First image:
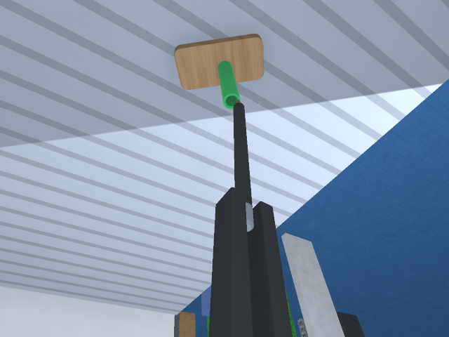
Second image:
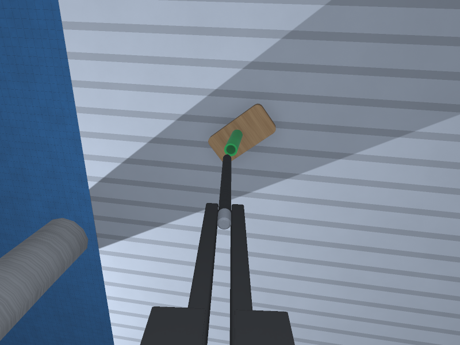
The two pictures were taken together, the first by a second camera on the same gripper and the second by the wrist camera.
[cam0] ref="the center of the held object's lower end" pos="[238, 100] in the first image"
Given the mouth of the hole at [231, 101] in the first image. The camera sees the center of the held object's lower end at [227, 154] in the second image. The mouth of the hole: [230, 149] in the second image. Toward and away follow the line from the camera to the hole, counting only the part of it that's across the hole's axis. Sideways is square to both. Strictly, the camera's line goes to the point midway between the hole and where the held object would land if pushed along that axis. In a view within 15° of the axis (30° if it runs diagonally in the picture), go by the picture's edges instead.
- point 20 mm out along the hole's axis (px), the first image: [235, 117]
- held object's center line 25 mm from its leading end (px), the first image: [239, 117]
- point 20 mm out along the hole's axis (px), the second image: [227, 156]
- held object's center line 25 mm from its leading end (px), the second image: [226, 164]
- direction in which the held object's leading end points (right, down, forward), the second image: [0.00, -0.38, 0.93]
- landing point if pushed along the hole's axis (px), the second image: [227, 153]
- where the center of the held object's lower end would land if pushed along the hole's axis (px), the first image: [238, 98]
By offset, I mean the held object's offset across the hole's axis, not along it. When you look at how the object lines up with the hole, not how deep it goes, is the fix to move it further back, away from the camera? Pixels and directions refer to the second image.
No
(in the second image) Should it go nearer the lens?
Yes
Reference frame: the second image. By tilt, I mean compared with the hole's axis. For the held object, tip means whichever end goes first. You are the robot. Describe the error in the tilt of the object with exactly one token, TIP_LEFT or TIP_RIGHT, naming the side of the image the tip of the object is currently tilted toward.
TIP_LEFT
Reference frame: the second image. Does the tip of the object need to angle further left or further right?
Further right
